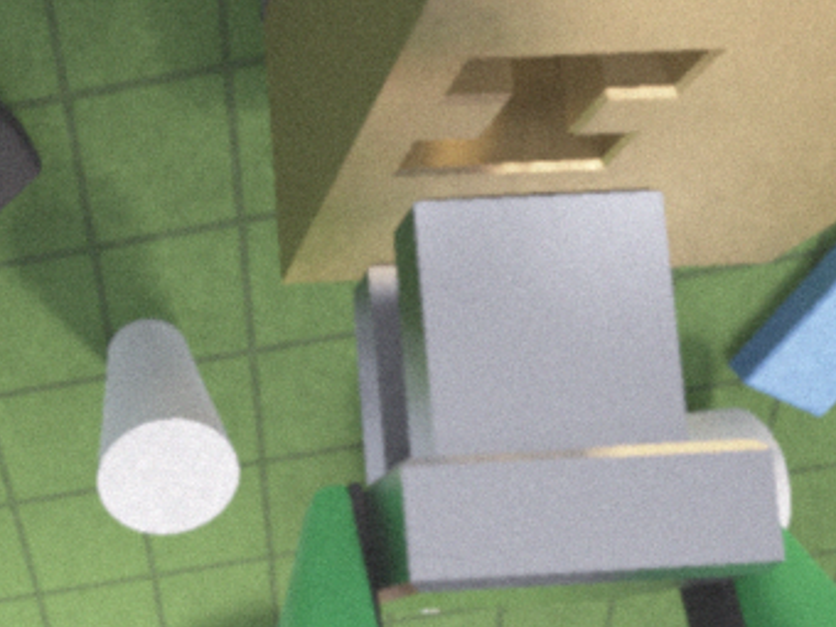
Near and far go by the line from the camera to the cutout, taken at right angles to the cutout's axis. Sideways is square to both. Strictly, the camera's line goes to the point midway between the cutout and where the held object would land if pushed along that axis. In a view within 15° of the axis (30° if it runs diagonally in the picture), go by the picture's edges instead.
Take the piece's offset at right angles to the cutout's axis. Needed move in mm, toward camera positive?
-3.6 mm
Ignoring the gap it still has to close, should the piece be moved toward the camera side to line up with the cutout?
No
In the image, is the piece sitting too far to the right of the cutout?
No
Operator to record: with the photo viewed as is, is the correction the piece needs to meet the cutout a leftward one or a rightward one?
Rightward
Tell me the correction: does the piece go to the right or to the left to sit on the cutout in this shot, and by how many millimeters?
To the right, 5.9 millimeters
